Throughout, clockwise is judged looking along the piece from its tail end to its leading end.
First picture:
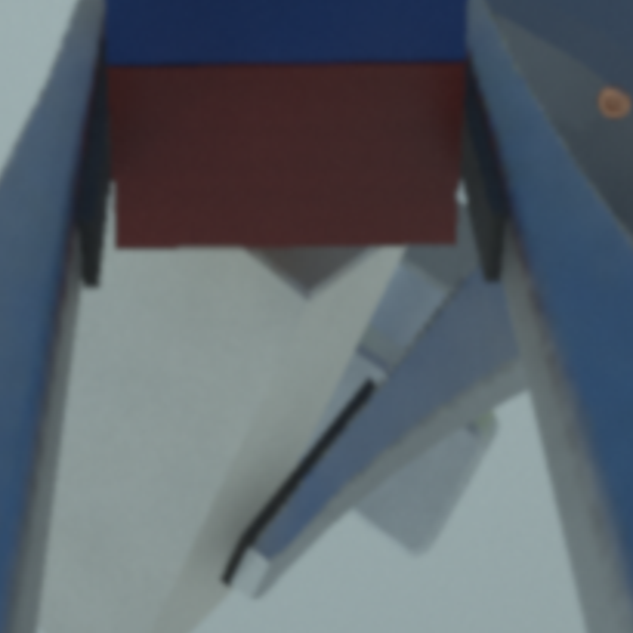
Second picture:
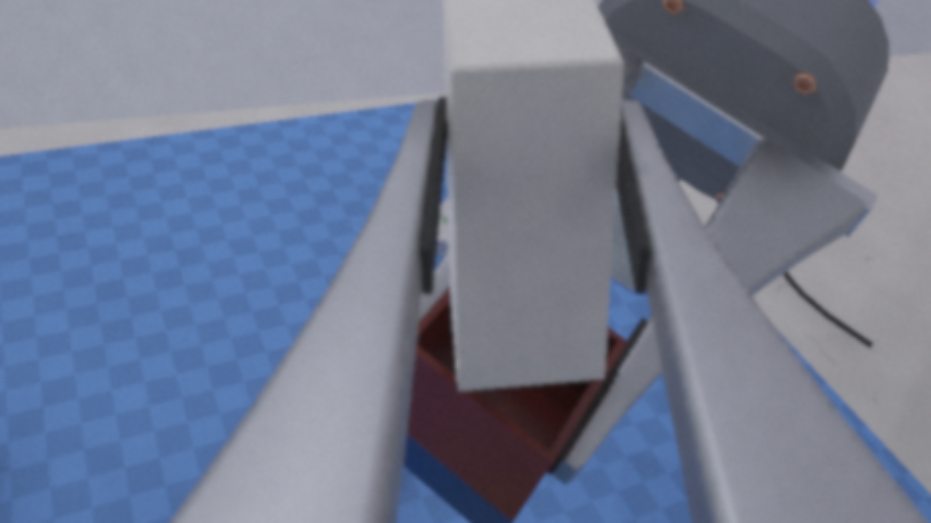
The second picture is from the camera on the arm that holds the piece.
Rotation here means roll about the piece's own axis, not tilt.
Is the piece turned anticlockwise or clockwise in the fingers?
Anticlockwise

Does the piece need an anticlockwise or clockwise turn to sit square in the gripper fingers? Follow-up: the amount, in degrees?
Clockwise, 6°
